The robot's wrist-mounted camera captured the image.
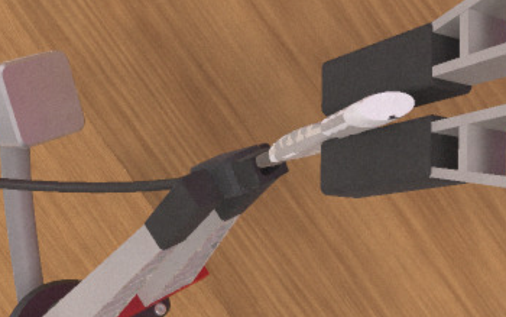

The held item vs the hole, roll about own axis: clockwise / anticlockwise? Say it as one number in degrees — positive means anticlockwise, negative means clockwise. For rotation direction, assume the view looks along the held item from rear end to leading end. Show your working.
Across its leading end, its midline runs from [266, 154] to [268, 166]
Matched to the hole, that would run from [265, 154] to [270, 166]
So it's rolled about 14° clockwise
Answer: -14
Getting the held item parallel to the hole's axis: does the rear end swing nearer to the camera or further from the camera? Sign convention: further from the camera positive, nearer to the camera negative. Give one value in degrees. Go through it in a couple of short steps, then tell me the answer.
If it were straight, the held item would be seen about 36° from end-on
It's seen about 19° from end-on
Its rear end leans 36 - 19 = 17° nearer to the camera, so its leading end points further from the camera
Answer: +17
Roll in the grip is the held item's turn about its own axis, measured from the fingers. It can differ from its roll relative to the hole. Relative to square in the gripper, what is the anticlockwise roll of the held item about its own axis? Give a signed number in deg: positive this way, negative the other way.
+12
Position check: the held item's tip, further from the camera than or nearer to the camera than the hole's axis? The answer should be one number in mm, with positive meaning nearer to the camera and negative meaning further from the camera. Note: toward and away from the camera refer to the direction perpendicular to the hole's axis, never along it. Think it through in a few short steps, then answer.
Leading end at [267, 160], hole at [270, 165]
Gap along the axis ≈ 12.1 mm
Pushed straight in, it lands at [240, 166]
Its miss has a component of 30.0 px nearer to the camera
Scale that way ≈ 3.18 px/mm
Offset = 30.0 / 3.18 = 9.4 mm
Answer: +9.4
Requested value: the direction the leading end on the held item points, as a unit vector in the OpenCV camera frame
[-0.25, -0.02, 0.97]
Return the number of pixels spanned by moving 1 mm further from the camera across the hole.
3.1
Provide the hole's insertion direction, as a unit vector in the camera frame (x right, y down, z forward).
[-0.53, 0.00, 0.85]
